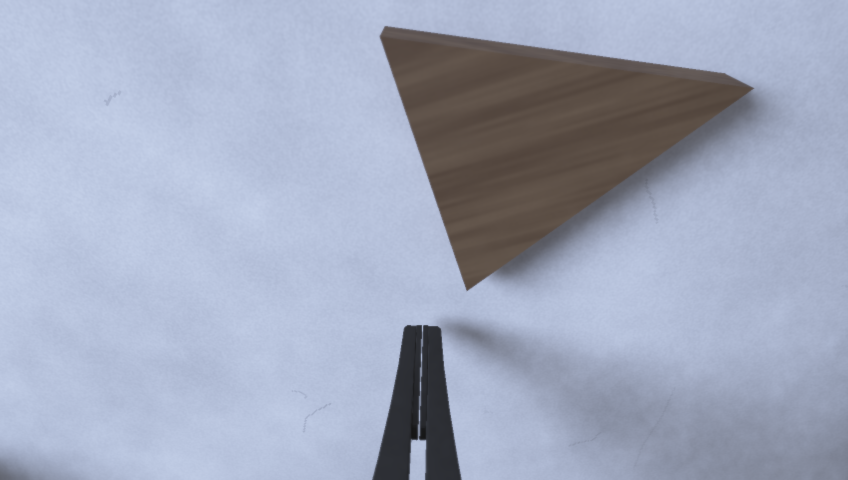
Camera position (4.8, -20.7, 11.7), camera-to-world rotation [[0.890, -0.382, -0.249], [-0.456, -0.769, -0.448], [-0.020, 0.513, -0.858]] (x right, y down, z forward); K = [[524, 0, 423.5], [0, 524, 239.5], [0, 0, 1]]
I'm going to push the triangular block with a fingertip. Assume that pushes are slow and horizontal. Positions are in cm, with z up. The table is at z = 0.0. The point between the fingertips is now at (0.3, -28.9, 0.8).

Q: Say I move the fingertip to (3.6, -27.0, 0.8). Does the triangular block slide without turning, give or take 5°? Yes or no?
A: No

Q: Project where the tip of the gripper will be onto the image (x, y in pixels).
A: (509, 227)
